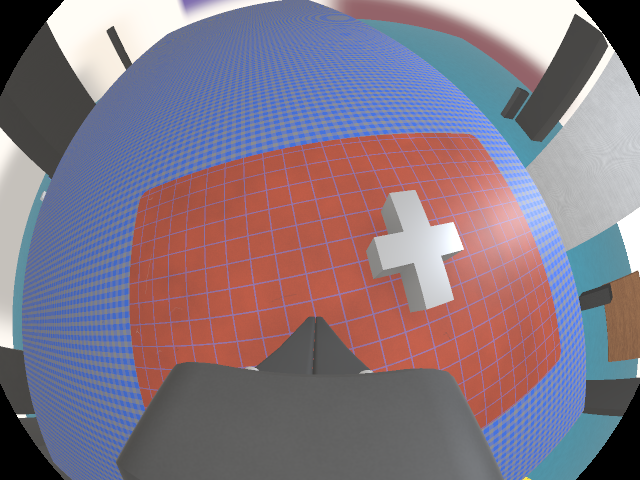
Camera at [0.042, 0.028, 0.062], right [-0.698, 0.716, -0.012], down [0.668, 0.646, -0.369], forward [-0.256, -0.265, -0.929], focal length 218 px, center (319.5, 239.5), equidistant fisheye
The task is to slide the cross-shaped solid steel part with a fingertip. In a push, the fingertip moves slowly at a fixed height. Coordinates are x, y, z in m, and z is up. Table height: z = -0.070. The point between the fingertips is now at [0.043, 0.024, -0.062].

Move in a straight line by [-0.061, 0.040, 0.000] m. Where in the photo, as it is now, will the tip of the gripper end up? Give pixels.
[431, 287]

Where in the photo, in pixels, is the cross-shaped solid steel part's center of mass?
[415, 250]

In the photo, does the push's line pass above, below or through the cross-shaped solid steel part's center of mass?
Below it

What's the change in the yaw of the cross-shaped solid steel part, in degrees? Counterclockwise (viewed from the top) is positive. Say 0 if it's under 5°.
27
